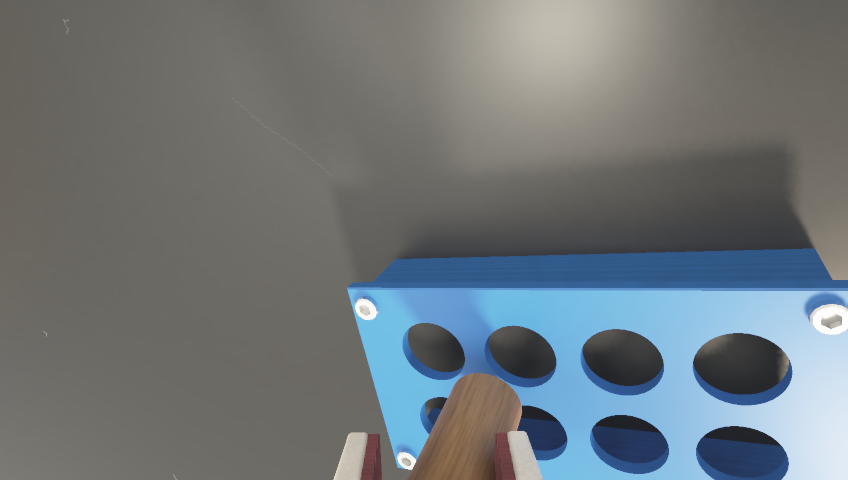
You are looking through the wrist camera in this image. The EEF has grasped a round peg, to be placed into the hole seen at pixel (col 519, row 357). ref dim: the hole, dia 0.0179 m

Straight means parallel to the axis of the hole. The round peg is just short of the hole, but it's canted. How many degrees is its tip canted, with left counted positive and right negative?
+2°
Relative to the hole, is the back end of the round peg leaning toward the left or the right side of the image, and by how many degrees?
Toward the right side, 2 degrees
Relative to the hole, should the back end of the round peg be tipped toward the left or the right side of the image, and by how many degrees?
Toward the left side, 2 degrees
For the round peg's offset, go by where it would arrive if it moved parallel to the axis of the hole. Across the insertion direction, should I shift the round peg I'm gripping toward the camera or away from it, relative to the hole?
I should shift it toward the camera.
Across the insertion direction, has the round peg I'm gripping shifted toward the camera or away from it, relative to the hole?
It has shifted away from the camera.
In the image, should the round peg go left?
No
